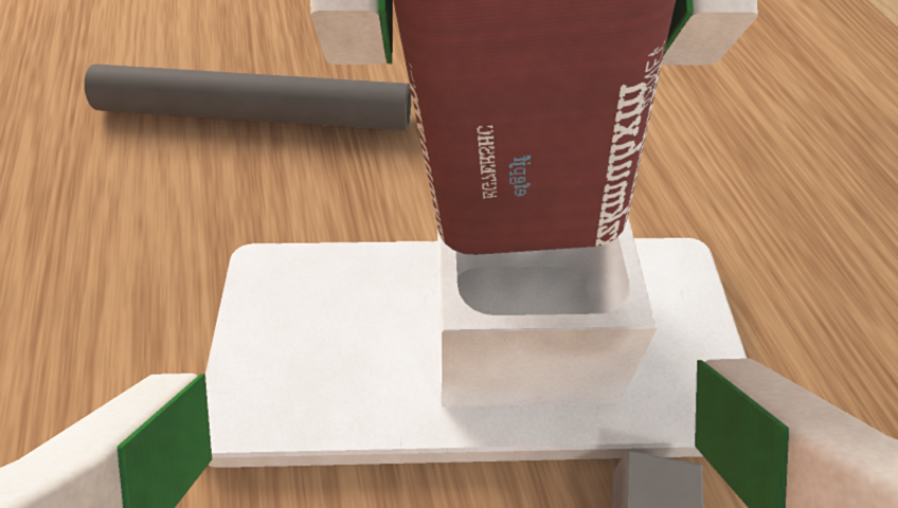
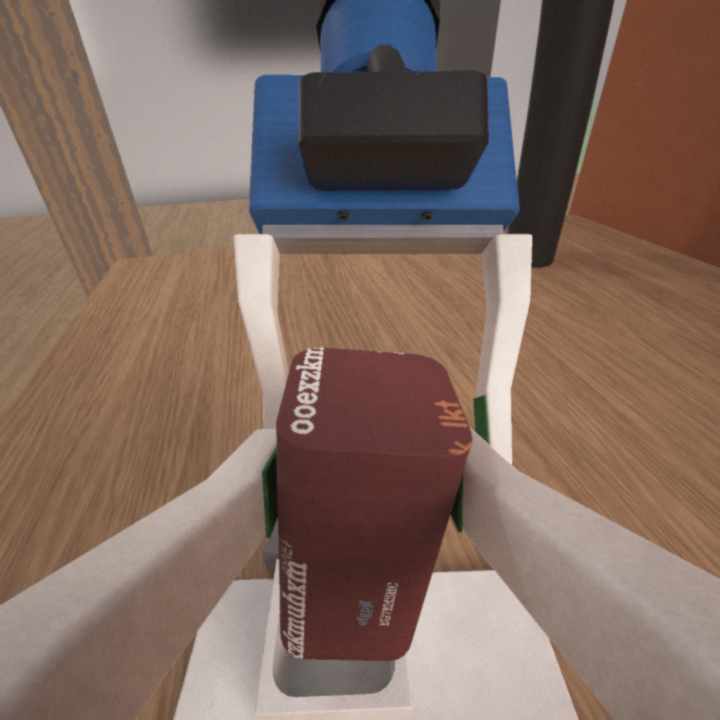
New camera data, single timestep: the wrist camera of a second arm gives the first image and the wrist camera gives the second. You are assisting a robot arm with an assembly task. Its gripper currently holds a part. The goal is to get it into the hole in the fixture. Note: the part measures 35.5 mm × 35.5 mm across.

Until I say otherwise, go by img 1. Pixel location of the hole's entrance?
[538, 244]

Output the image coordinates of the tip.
[526, 176]

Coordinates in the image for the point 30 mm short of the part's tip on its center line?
[526, 56]

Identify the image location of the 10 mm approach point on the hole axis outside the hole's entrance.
[543, 215]

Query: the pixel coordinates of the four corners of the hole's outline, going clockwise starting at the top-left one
[452, 185], [606, 183], [636, 313], [458, 316]

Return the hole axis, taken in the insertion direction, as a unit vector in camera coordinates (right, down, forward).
[-0.01, 0.61, 0.79]

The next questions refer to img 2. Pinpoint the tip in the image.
[347, 590]

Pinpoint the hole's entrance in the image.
[334, 623]

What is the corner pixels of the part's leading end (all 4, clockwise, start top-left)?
[293, 534], [400, 538], [416, 662], [275, 659]

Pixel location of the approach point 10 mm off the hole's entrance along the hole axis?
[333, 608]

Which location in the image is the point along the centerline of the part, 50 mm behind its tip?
[363, 464]

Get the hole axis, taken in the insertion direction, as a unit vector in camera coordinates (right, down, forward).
[0.02, 0.82, 0.57]

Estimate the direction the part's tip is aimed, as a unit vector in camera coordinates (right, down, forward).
[-0.09, 0.87, 0.49]

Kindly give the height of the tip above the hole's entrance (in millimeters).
21.6 mm

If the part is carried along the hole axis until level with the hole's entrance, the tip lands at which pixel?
[350, 623]

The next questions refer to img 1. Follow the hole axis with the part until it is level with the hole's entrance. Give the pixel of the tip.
[516, 244]

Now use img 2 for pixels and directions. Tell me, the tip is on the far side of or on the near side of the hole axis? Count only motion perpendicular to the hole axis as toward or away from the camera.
near side

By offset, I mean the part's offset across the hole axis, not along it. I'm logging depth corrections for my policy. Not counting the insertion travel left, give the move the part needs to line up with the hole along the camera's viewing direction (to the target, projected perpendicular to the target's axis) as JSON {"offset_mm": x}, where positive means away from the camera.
{"offset_mm": 0.8}

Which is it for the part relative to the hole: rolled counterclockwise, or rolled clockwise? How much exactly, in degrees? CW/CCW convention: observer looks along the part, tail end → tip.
clockwise, 1 deg

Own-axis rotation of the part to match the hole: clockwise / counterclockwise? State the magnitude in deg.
counterclockwise, 1 deg

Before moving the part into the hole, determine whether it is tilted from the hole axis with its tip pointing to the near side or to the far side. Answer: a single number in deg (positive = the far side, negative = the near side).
-4

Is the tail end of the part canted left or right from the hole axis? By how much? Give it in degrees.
right, 7 deg

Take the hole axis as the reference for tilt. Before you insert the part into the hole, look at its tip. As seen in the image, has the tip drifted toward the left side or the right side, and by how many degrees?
The left side, 7 degrees

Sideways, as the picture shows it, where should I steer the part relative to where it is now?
Further left

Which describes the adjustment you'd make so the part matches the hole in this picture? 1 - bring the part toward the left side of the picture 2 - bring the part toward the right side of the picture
1

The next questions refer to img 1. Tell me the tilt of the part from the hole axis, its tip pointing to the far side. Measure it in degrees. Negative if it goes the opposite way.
6

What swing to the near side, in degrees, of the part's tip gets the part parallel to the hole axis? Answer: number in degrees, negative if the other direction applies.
6
